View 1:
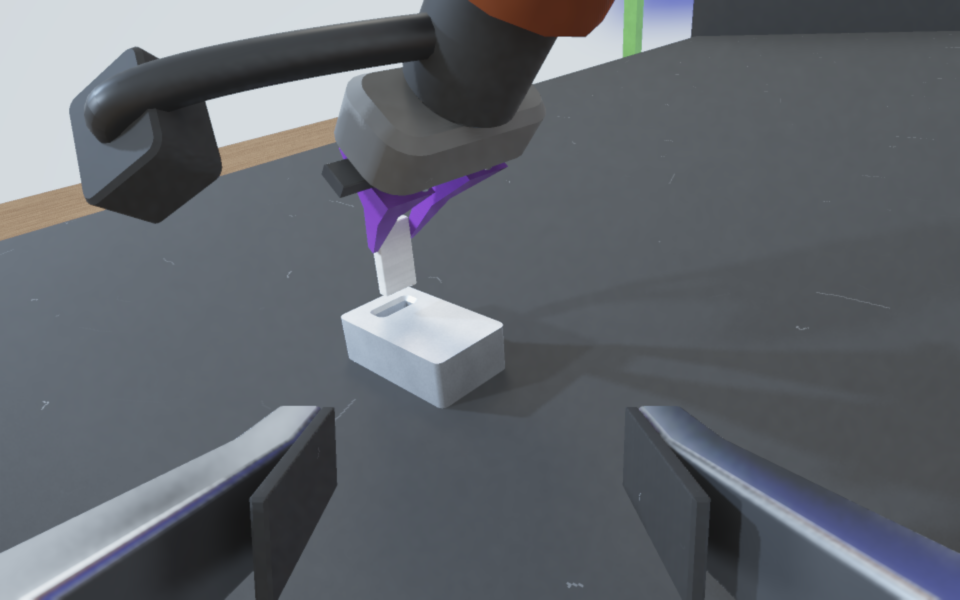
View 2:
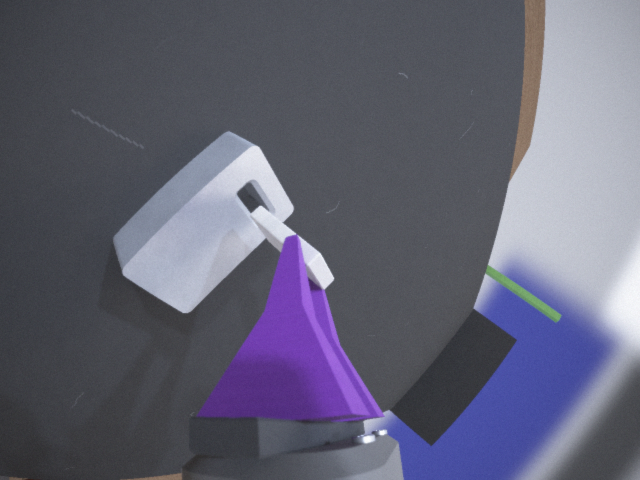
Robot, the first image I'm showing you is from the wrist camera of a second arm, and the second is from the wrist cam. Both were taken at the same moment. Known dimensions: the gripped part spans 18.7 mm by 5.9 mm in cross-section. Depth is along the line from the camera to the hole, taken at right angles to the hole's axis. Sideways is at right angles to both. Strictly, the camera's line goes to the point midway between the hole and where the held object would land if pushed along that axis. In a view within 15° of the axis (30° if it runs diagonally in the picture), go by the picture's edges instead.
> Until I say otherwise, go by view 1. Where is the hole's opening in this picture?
[394, 306]

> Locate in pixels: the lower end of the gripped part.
[398, 288]

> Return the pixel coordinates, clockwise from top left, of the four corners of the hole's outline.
[372, 311], [404, 296], [414, 300], [382, 316]

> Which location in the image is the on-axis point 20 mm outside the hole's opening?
[388, 269]

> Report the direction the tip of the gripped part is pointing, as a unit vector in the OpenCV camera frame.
[0.07, 0.89, 0.45]

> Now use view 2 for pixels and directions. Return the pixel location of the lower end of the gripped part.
[264, 223]

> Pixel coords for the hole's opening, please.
[256, 204]

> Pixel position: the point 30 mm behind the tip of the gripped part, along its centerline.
[312, 265]

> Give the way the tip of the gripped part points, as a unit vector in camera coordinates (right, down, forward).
[-0.65, -0.50, 0.57]

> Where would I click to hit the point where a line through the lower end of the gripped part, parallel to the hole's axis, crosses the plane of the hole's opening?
[252, 213]

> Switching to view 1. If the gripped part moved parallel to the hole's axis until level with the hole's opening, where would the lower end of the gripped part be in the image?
[401, 306]

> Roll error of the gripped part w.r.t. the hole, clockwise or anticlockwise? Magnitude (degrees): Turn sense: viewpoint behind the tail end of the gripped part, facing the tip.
Clockwise, 1°

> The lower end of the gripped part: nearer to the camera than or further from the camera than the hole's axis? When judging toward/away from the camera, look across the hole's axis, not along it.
Nearer

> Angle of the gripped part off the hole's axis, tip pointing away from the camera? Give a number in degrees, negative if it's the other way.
0

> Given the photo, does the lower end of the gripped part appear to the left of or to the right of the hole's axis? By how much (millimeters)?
Right, 3.5 mm

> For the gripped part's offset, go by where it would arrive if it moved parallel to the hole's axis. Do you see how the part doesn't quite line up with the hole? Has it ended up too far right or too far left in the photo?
It's ended up too far right.
